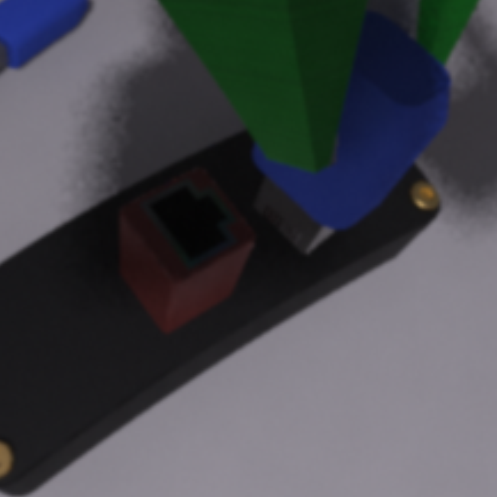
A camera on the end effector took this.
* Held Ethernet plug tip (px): (292, 219)
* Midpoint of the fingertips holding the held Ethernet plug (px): (349, 137)
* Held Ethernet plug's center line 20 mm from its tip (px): (329, 154)
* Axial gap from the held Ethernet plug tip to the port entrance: 2 mm
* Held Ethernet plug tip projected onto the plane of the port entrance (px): (290, 224)
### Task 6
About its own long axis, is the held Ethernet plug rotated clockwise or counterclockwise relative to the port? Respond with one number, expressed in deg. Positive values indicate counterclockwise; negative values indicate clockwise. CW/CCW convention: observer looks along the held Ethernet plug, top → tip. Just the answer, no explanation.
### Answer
10
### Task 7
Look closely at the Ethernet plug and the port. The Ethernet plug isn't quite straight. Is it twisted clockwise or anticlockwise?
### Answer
anticlockwise
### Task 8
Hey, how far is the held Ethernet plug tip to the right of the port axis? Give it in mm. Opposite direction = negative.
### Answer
15
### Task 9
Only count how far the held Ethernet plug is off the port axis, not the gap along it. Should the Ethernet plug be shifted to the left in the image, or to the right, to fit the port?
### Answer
It should be shifted to the left.
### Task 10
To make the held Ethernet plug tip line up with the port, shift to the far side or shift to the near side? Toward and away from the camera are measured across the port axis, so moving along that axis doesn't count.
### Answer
Near side
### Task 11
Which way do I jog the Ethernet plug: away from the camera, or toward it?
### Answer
toward
